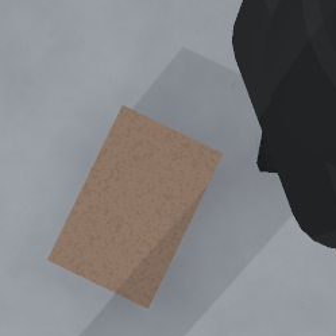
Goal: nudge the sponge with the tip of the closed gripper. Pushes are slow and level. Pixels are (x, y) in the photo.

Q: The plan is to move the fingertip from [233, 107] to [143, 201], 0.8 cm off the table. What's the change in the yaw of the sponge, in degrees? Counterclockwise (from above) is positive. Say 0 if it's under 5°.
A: 0
